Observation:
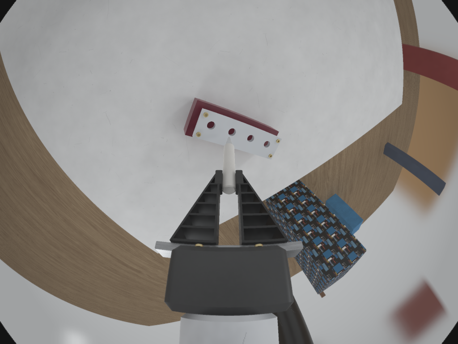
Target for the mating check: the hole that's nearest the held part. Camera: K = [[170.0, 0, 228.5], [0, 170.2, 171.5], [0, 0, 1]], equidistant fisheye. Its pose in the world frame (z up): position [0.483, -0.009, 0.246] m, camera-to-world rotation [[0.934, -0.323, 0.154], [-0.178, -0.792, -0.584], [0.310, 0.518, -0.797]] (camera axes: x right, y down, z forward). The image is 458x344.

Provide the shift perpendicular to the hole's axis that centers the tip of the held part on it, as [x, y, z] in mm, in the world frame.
[7.9, 1.3, 0.0]

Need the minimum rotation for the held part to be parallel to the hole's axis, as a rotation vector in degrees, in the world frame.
[-6, 19, 0]

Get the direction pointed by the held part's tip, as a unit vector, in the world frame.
[0.33, 0.11, -0.94]

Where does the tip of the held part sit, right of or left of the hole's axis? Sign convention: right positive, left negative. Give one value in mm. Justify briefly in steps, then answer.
Tip at (229, 137), hole at (232, 132)
Gap along the axis ≈ 10.0 mm
Pushed straight in, it lands at (226, 134)
Its miss has a component of 5.6 px left
Scale that way ≈ 0.74 px/mm
Offset = 5.6 / 0.74 = 7.6 mm
Answer: -7.6

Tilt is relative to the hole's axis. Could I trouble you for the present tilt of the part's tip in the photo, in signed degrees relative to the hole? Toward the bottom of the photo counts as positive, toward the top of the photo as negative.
-10°

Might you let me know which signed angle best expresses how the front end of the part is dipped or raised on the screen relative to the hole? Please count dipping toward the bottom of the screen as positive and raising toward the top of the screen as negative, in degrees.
-10°

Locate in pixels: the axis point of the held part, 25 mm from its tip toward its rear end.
(229, 148)

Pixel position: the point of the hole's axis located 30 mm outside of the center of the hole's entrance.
(240, 140)

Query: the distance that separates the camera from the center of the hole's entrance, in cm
22.2 cm

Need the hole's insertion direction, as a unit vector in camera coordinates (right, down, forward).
[-0.31, -0.52, 0.80]

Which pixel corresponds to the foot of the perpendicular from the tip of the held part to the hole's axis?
(234, 134)

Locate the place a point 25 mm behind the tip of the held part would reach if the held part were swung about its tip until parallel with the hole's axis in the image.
(235, 145)
